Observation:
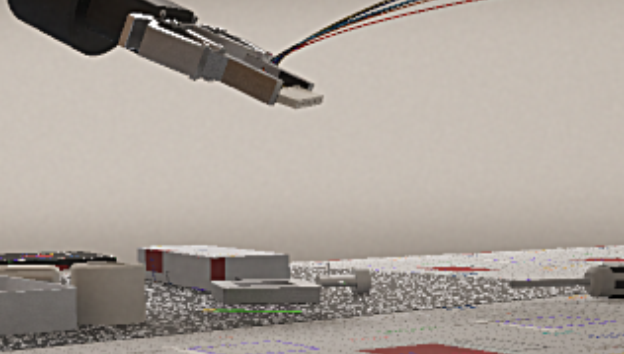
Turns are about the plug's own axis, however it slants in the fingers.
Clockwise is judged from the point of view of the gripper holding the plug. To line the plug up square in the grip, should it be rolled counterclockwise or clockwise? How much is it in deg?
counterclockwise, 9.3°
